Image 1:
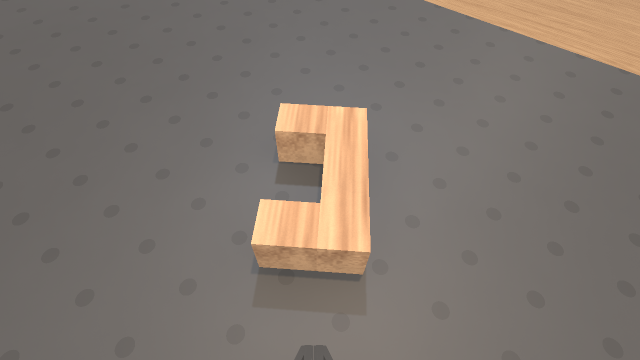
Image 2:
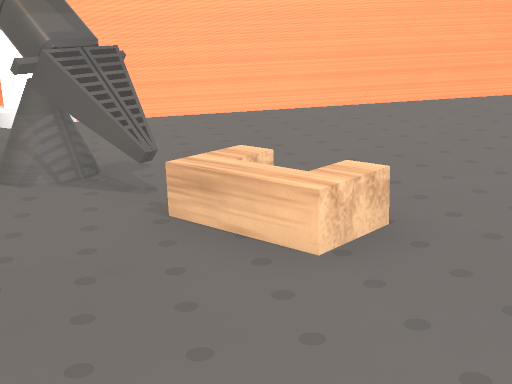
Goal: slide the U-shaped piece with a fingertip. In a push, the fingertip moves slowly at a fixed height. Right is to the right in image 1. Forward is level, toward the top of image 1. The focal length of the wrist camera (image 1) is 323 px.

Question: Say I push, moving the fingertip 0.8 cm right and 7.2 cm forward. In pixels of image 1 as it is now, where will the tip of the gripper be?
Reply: (328, 213)

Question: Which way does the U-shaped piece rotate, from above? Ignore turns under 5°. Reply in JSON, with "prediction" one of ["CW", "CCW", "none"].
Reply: {"prediction": "none"}
